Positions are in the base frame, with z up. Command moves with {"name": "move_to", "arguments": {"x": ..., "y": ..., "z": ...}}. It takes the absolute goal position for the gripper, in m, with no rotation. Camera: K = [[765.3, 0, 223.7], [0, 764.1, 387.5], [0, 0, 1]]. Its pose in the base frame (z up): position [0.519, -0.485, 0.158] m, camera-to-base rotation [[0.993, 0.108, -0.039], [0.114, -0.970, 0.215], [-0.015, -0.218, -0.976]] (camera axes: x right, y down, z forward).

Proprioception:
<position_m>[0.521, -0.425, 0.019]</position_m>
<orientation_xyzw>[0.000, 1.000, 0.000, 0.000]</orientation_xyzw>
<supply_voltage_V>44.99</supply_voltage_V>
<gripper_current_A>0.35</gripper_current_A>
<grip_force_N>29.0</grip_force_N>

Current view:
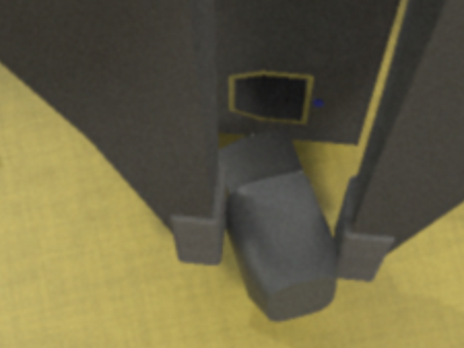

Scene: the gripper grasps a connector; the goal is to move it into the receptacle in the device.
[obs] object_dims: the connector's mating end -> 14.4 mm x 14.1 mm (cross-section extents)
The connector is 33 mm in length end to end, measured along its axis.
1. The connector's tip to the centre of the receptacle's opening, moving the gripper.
{"name": "move_to", "arguments": {"x": 0.523, "y": -0.409, "z": 0.017}}
